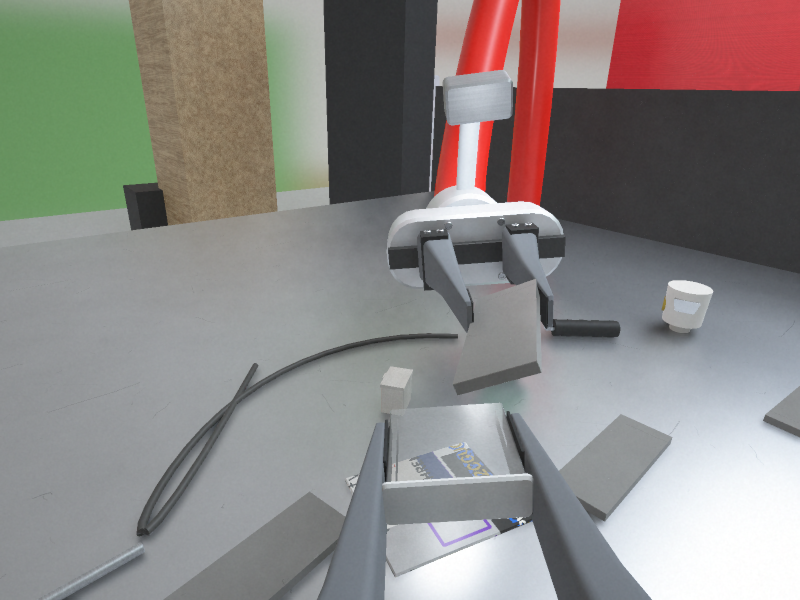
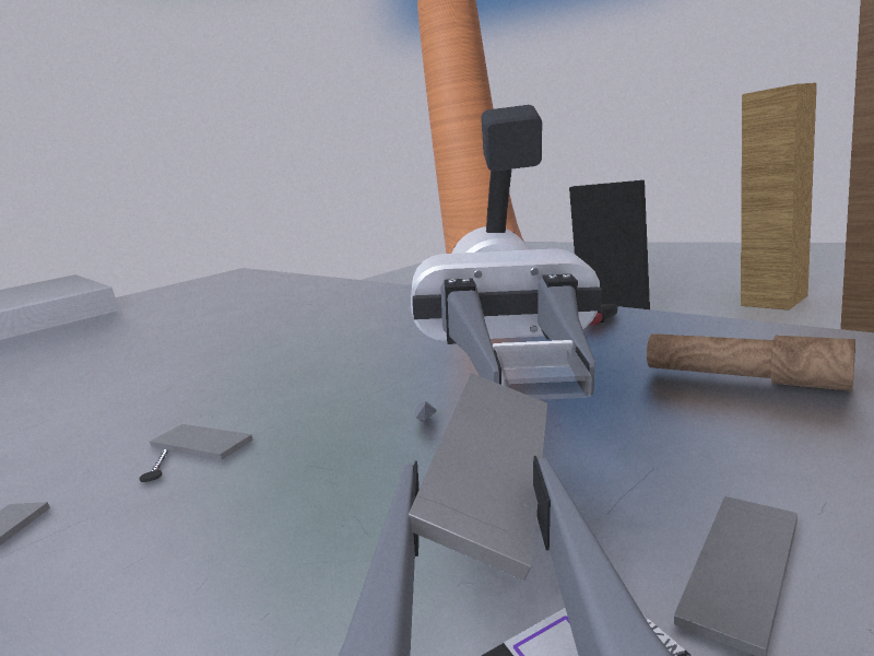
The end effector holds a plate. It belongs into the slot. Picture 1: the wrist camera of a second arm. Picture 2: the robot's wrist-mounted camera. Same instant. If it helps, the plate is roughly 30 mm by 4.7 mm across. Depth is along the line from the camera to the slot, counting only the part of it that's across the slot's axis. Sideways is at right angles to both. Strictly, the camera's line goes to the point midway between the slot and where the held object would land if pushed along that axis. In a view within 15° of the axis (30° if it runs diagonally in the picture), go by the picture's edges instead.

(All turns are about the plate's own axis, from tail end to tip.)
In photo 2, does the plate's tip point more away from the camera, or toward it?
Away
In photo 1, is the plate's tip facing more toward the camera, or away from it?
Toward
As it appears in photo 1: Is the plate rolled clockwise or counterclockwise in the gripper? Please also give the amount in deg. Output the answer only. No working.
Counterclockwise, 21°
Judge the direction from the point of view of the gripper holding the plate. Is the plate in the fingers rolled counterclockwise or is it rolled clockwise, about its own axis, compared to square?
Clockwise
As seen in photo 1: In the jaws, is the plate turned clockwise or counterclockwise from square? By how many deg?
Counterclockwise, 21°
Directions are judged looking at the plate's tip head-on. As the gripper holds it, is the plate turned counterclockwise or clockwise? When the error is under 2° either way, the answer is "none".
Counterclockwise
